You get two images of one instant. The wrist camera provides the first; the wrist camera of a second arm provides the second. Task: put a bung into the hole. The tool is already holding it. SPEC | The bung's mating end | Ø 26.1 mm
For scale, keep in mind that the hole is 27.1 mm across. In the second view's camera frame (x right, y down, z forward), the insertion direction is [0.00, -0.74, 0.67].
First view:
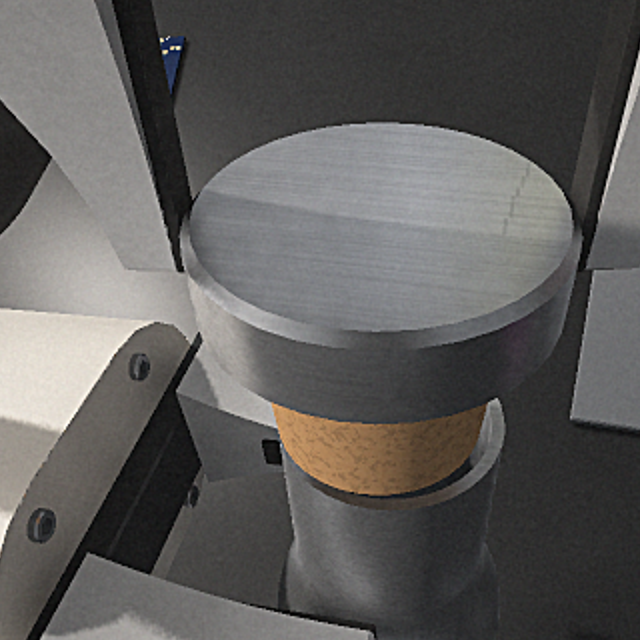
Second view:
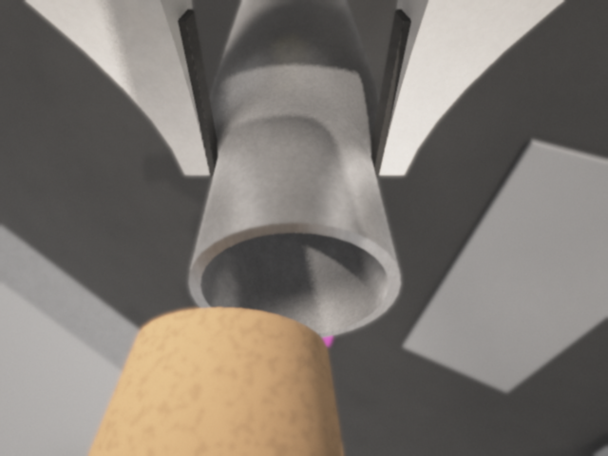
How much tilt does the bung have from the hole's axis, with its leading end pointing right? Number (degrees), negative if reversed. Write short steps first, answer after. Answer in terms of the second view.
Leading end at (234, 354)
10 mm back along its center line: (224, 443)
If it were straight, that would be at (223, 443)
The difference has a component of 0.4 px right
At about 9.21 px/mm, that's 0.4 / 9.21 = 0.0 mm
Its back end leans asin(0.0 / 10) = 0° that way
Answer: 0
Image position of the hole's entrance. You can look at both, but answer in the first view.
(390, 417)
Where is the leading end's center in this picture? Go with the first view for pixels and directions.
(379, 413)
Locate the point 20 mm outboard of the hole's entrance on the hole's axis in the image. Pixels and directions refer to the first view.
(392, 299)
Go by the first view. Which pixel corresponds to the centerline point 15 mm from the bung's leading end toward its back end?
(379, 314)
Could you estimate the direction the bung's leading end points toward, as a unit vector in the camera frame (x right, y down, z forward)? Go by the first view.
[0.02, 0.69, 0.72]
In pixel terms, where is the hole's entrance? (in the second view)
(294, 294)
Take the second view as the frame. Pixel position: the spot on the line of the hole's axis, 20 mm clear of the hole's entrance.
(294, 454)
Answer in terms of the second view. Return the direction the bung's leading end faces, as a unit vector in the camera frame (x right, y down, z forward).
[0.00, -0.75, 0.67]
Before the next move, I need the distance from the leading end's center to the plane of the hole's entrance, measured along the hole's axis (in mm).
9.0
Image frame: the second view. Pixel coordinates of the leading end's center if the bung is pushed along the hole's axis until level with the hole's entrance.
(241, 294)
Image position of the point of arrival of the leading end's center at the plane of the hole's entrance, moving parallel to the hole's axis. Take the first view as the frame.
(379, 461)
